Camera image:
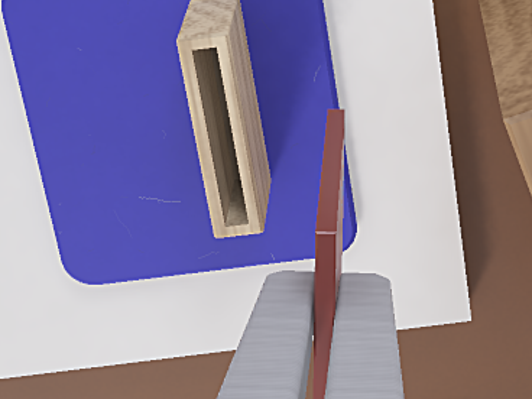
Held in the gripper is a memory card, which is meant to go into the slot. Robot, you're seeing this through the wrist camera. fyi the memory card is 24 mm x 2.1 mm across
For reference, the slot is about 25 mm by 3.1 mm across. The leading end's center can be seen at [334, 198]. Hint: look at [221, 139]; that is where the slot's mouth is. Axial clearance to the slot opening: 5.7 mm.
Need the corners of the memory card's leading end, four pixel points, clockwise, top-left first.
[327, 108], [345, 108], [341, 284], [325, 284]
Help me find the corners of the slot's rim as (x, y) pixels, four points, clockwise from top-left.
[191, 50], [216, 47], [249, 224], [225, 227]
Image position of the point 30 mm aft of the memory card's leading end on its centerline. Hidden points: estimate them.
[324, 328]
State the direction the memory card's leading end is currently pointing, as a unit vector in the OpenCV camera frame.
[-0.04, -0.29, 0.95]
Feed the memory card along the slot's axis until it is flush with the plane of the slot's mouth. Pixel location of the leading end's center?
[336, 176]
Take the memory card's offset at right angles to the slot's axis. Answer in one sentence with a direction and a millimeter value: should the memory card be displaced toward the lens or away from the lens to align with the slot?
It should be displaced 3.2 mm toward the lens.
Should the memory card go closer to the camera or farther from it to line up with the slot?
Closer
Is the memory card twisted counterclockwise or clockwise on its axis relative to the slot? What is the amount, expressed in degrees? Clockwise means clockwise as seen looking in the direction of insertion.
Clockwise, 8.7°
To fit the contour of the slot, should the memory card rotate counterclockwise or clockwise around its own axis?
Counterclockwise
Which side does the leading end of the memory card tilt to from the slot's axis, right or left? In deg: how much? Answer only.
Right, 0.9°
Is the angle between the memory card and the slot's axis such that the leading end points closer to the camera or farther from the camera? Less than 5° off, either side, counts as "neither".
neither
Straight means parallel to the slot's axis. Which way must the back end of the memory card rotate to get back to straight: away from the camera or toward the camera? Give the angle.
Away from the camera, 2.6°
